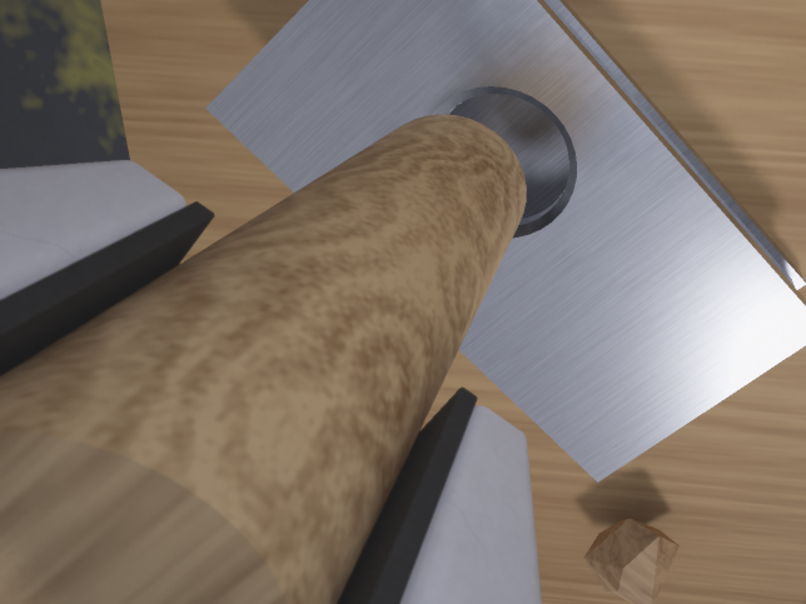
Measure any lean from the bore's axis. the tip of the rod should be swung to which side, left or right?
right
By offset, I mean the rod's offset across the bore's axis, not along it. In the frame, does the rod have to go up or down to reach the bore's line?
It has to go up in the frame.
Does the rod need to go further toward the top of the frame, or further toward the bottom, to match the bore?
Further toward the top
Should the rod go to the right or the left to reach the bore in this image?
The right
